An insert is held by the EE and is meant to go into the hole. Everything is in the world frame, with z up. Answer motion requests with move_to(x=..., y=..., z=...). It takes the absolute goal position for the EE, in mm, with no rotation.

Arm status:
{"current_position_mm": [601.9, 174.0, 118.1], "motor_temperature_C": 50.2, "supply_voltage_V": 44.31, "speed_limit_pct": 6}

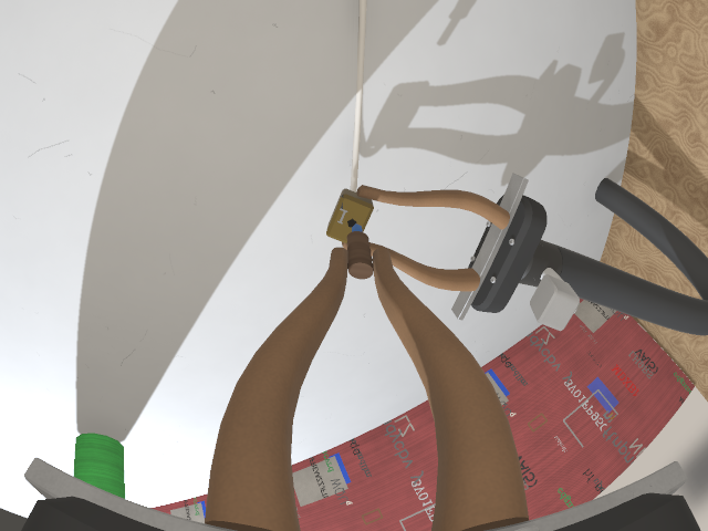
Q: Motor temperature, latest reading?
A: 50.2 C
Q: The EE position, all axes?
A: [601.9, 174.0, 118.1]
